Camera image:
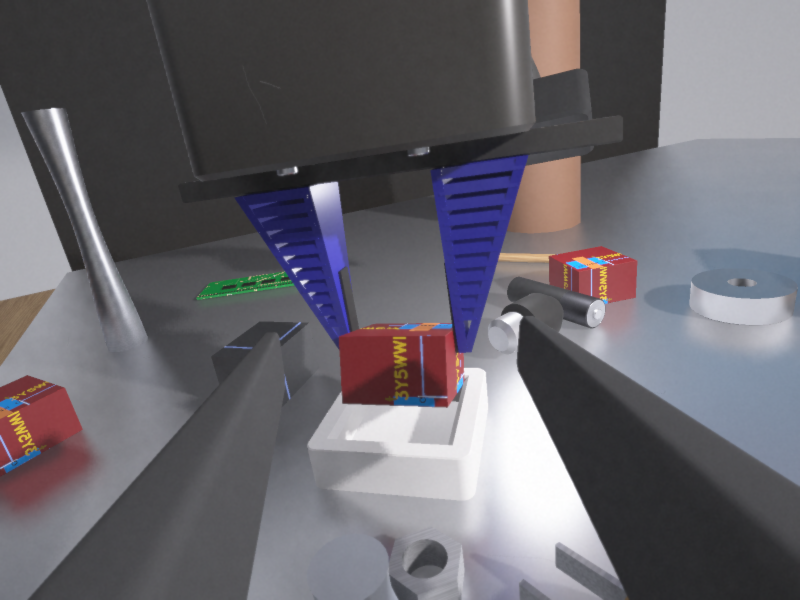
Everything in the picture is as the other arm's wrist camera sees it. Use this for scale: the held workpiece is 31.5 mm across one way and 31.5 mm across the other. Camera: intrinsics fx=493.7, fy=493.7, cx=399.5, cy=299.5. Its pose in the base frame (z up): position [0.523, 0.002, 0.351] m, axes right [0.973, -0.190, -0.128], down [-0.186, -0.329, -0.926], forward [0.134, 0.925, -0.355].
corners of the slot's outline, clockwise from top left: (369, 376), (462, 378), (446, 440), (335, 434)
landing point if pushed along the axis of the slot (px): (410, 410)

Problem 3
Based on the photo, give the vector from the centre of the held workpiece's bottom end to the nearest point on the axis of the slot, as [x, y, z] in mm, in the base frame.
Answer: [-1.5, 4.3, 0.0]
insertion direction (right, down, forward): [0.13, 0.93, 0.36]

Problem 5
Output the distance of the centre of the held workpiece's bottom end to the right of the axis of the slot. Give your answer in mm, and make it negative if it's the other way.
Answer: 2

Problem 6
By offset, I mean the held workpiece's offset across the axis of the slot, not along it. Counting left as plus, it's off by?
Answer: -2 mm
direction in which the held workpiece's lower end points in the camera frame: [0.04, 1.00, 0.06]

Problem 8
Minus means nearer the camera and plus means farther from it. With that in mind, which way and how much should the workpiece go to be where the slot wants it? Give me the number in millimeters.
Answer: +4 mm

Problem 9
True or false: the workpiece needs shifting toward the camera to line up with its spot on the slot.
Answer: False
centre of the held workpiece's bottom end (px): (407, 392)

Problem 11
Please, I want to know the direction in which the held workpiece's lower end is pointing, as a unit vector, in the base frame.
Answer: [-0.13, -0.28, -0.95]
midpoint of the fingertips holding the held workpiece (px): (407, 350)

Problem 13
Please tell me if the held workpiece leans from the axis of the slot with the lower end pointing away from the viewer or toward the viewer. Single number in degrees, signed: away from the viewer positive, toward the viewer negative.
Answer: -17

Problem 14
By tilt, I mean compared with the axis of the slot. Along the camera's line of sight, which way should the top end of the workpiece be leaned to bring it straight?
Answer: Toward the camera
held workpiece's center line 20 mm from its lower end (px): (404, 329)
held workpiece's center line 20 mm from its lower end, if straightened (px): (399, 335)
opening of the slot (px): (403, 404)

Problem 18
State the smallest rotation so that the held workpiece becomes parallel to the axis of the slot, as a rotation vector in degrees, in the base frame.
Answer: [16, -8, 0]
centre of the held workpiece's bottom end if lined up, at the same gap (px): (400, 386)

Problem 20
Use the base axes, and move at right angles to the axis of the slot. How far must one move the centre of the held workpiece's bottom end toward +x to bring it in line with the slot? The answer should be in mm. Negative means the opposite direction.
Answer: -1
